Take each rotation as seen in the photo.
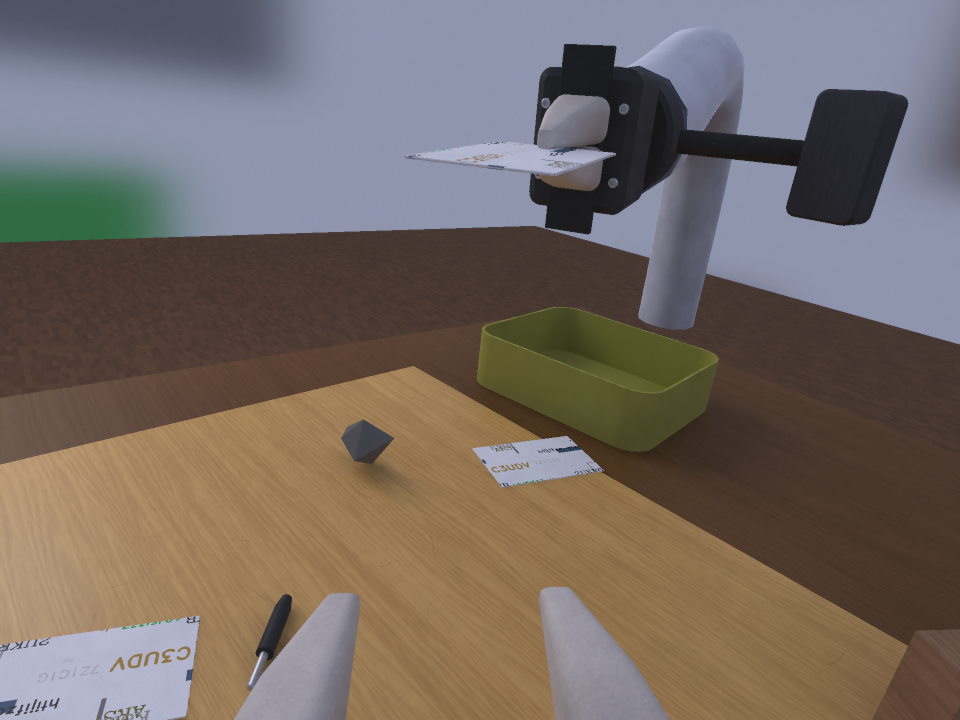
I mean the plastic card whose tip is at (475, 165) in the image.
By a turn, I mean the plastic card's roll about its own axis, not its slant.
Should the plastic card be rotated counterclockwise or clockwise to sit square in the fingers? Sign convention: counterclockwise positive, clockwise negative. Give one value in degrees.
0.0
